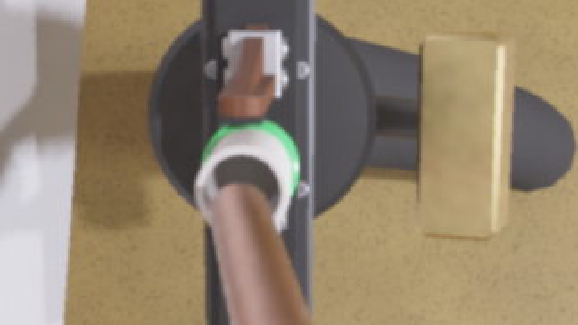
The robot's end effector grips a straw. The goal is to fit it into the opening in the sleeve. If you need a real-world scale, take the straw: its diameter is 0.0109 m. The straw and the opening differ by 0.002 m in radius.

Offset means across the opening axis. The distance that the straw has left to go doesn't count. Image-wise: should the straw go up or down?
Up
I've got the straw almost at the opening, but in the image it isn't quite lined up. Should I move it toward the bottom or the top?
top
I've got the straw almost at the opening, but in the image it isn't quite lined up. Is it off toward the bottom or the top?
bottom
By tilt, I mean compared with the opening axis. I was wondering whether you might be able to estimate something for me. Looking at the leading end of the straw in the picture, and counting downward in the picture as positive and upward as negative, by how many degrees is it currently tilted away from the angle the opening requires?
-8°
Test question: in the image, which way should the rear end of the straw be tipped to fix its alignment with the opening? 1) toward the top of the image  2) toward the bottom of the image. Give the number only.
1
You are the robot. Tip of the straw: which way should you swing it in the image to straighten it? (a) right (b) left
a
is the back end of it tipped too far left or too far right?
right
